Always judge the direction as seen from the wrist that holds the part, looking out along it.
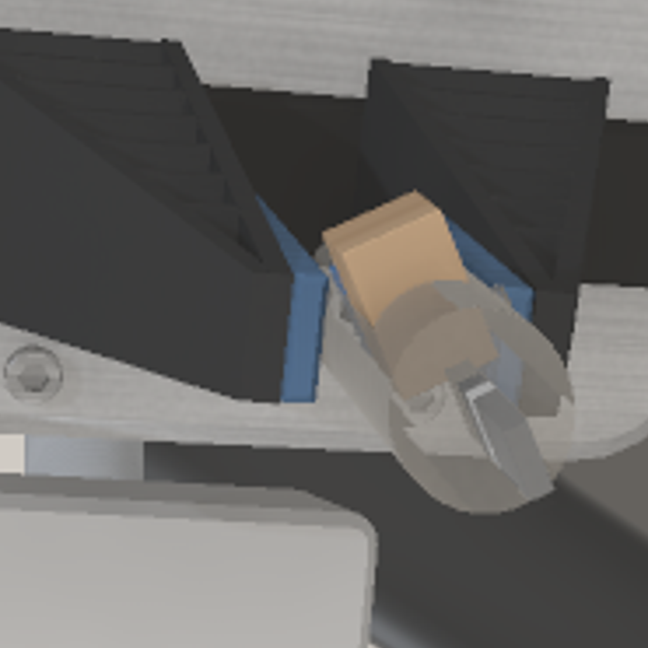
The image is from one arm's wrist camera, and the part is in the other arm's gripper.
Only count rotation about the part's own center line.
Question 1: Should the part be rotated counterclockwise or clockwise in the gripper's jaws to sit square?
Counterclockwise
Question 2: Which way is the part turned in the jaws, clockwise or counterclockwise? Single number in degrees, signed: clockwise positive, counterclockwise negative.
29
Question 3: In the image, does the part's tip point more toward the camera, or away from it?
Toward
